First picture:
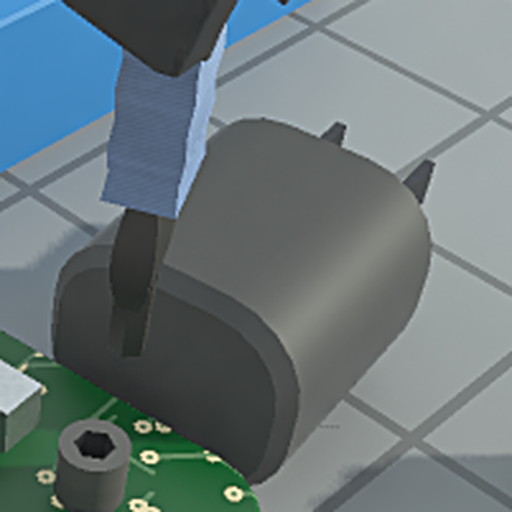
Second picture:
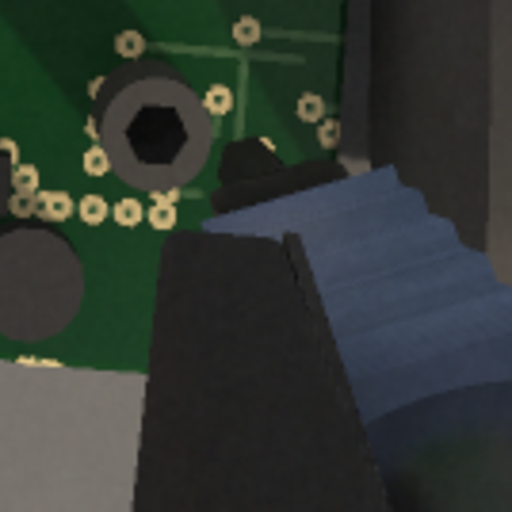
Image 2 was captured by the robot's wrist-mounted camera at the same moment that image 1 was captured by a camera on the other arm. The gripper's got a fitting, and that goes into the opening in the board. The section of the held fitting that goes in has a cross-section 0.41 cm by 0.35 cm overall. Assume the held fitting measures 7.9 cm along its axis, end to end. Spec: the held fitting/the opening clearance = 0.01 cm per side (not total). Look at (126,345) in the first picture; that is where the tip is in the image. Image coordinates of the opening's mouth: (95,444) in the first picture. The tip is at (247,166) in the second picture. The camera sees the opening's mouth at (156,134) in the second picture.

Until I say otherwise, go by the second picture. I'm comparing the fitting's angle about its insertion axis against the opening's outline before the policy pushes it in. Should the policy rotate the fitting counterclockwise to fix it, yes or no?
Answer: No.
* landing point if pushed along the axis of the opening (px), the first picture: (115,419)
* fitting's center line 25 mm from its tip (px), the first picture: (161,128)
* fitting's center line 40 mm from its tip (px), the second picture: (414,393)
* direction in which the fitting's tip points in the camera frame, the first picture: [-0.03, 0.67, 0.74]
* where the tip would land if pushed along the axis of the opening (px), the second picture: (222,130)
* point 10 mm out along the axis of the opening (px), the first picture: (104,373)
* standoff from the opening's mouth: 10.3 mm
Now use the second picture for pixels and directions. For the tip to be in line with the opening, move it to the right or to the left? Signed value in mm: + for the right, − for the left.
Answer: -4.4
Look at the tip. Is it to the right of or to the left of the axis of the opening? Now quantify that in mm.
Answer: right, 4.4 mm
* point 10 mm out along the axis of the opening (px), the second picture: (175,170)
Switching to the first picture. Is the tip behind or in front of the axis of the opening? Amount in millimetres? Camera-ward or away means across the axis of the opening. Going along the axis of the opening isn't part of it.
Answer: behind, 4.1 mm
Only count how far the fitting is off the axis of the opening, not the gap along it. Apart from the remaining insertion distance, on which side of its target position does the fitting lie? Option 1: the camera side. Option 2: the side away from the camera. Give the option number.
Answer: 2
